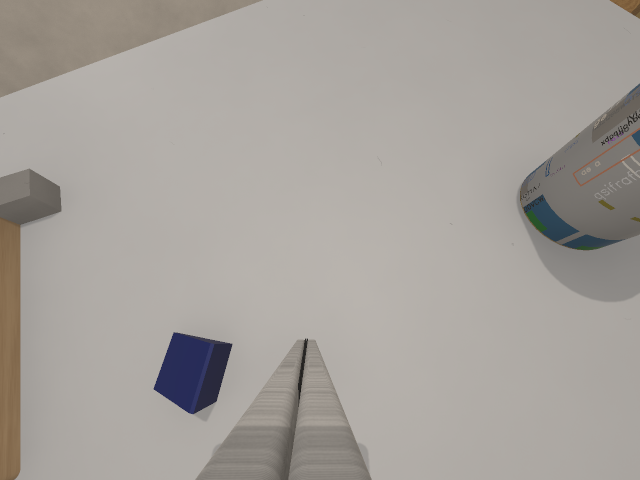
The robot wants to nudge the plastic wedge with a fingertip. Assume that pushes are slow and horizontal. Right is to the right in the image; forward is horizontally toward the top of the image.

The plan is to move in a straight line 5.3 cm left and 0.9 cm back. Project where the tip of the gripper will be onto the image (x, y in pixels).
[209, 368]

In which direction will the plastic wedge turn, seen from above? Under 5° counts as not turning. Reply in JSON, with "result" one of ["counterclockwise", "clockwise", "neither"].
{"result": "neither"}

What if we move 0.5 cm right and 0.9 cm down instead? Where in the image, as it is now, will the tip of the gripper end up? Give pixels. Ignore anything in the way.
[315, 350]

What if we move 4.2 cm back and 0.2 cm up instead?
[304, 442]

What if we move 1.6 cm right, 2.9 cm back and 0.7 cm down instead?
[335, 407]

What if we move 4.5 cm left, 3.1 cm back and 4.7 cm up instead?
[168, 449]

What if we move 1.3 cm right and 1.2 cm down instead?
[330, 350]
